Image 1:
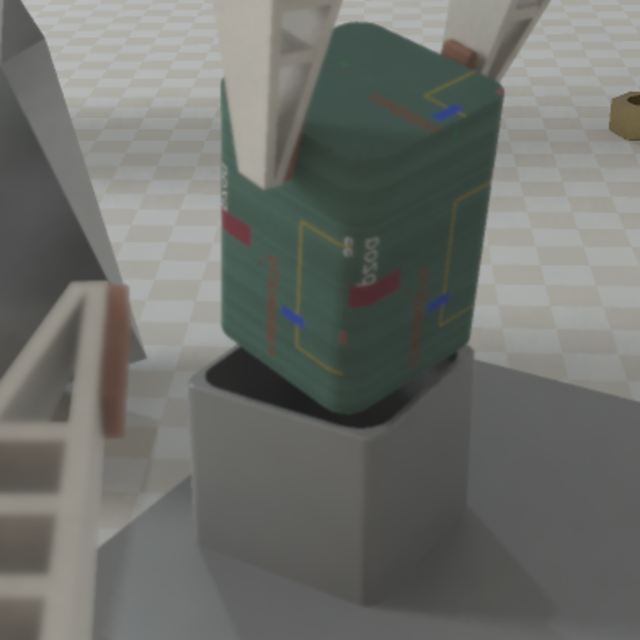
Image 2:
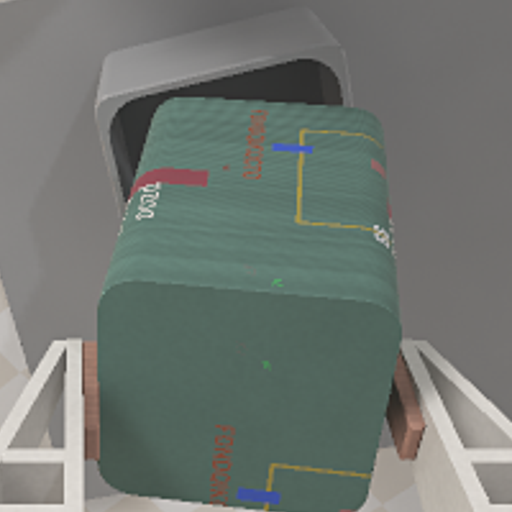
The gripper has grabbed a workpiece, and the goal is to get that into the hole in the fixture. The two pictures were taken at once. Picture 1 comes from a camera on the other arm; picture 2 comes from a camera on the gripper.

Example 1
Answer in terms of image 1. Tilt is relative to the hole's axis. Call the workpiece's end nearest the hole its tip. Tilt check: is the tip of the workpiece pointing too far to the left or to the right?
left
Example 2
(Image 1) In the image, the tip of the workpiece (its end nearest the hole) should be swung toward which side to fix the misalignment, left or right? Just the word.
right
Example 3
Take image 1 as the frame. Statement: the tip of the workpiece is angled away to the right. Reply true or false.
false
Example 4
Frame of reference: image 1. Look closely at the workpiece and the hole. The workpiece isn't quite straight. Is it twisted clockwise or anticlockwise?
clockwise
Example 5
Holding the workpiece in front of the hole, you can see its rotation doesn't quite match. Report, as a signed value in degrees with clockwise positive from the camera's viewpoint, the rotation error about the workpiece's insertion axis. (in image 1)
+15 degrees
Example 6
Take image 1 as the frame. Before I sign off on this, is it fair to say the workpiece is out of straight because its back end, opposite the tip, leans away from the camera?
No
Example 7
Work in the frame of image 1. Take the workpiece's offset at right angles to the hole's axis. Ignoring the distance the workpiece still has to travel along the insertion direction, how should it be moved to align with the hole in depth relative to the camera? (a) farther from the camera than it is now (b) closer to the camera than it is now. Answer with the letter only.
b
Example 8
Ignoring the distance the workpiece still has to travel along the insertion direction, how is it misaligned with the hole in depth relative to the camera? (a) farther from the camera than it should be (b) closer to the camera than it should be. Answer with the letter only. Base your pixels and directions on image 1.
a
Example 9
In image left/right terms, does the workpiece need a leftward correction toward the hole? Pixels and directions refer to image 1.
Yes
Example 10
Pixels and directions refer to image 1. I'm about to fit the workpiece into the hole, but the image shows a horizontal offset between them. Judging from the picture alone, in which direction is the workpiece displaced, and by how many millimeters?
Right, 2.1 mm.
